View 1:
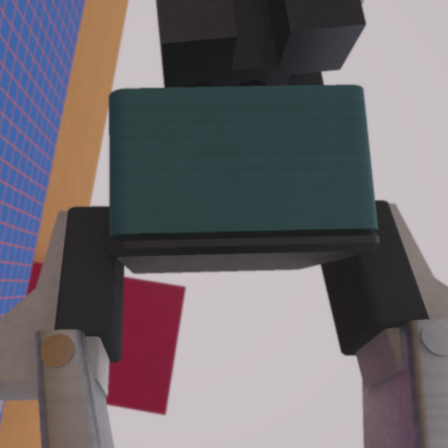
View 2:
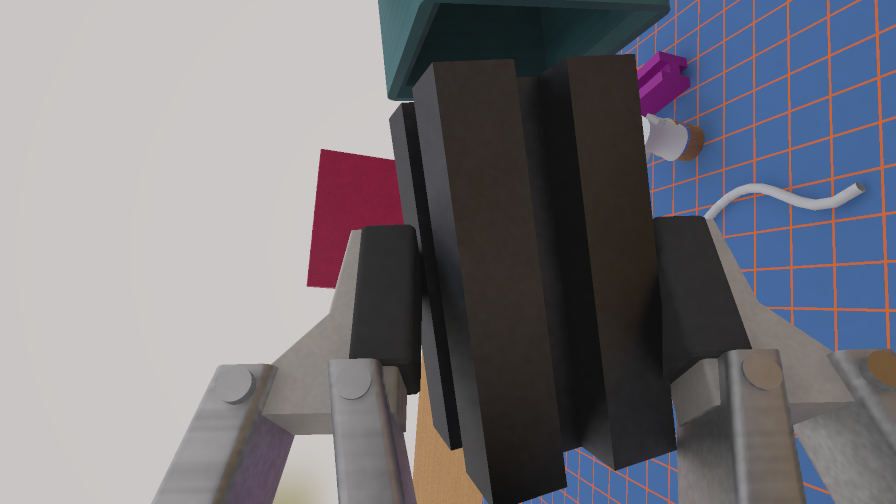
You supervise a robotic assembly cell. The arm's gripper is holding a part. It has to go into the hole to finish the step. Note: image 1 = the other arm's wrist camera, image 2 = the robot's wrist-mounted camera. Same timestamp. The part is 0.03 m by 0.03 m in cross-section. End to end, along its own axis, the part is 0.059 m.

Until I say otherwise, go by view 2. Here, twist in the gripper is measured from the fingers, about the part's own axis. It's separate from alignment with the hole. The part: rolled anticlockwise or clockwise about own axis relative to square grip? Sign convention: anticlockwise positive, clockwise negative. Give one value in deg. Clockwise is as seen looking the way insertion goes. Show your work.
Across its tip, its midline runs from (406, 96) to (576, 85)
Square in the fingers, that would run from (404, 103) to (588, 76)
So it's rolled about 19° clockwise
So: -19
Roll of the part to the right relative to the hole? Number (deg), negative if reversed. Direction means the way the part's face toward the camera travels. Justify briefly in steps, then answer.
Across its tip, its midline runs from (406, 96) to (576, 85)
Matched to the hole, that would run from (405, 97) to (578, 84)
So it's rolled about 2° to the right
So: 2
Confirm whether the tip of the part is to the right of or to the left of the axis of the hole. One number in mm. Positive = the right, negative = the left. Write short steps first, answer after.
Tip at (496, 90), hole at (508, 61)
Gap along the axis ≈ 6.7 mm
Pushed straight in, it lands at (491, 49)
Its miss has a component of 15.3 px to the left
Scale that way ≈ 6.03 px/mm
Offset = 15.3 / 6.03 = 2.5 mm
So: -2.5
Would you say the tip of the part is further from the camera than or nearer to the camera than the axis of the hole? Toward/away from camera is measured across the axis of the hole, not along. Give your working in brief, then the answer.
View 2: tip at (496, 90), hole at (508, 61)
View 1: tip at (249, 90), hole at (222, 135)
Let g be the gap along the axis, d the offset away from view 2's camera, and s the offset to the right in view 2
s ≈ -2.5 mm
In view 2 it looks 4.1 mm out along the axis: 0.93 g + 0.38 d + 0.01 s = 4.1
In view 1 it looks 7.6 mm out along the axis: 0.93 g - 0.31 d + 0.19 s = 7.6
Solving: g = 6.8 mm, d = -5.7 mm
So: nearer
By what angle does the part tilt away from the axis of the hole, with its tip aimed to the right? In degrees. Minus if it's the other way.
-1
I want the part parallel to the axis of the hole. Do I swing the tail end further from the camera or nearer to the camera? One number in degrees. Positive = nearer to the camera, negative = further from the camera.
6
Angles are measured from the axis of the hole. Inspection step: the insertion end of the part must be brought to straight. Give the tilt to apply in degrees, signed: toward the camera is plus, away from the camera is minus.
-6°
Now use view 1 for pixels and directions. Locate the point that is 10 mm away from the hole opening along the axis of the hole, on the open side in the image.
(219, 85)
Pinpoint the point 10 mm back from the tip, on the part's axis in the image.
(242, 42)
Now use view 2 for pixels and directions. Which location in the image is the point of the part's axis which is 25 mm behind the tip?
(515, 243)
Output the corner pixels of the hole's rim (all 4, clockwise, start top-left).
(443, 10), (642, 17), (549, 93), (406, 94)
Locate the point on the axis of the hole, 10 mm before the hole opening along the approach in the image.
(514, 118)
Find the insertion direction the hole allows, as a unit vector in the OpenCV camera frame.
[-0.10, -0.99, 0.03]
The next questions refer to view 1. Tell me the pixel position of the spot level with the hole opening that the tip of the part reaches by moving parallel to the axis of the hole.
(251, 126)
